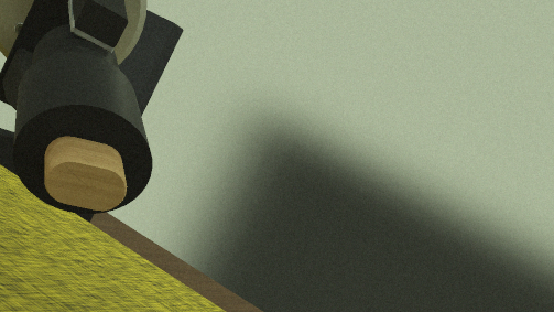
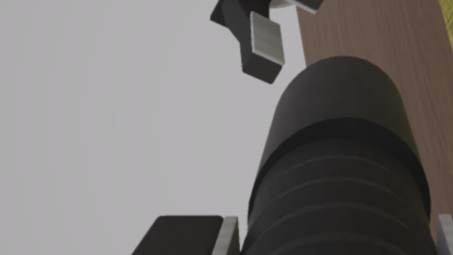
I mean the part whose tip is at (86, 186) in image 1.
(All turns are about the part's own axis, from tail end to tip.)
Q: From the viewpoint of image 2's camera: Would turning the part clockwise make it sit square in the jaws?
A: no
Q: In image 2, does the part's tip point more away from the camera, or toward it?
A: away
